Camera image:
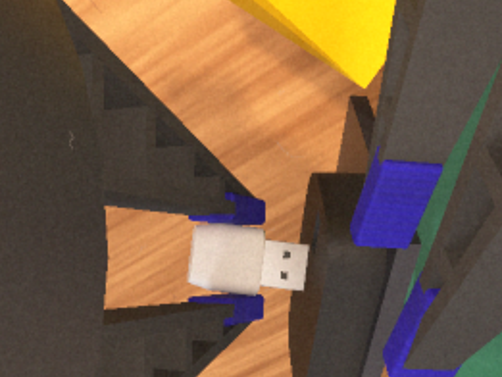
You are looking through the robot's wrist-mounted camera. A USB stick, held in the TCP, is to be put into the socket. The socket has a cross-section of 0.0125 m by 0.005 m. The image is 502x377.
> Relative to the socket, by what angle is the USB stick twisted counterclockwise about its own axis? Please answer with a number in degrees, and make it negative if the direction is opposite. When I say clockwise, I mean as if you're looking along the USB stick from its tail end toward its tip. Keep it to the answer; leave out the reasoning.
42
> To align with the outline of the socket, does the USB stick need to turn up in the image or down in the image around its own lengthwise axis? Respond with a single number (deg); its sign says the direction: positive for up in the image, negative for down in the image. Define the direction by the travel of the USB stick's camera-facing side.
-42
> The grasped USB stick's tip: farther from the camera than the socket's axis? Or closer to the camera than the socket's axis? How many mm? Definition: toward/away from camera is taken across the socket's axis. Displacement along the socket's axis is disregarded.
Can't tell exactly from this view: probably between 2.0 mm farther and 13.0 mm farther. A closer look or another angle would help.
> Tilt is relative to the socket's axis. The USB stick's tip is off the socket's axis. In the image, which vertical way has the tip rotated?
Down
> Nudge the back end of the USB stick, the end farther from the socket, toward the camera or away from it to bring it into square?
Away from it
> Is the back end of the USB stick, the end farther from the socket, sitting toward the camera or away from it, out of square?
Toward the camera
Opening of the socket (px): (315, 235)
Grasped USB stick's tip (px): (304, 267)
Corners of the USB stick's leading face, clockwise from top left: (305, 245), (309, 244), (304, 291), (299, 290)
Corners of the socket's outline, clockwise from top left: (317, 209), (320, 222), (313, 260), (311, 247)
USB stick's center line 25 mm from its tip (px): (209, 256)
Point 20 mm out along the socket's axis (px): (236, 234)
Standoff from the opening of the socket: 1.8 mm
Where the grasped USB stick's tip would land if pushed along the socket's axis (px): (311, 267)
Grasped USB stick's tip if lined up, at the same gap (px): (308, 235)
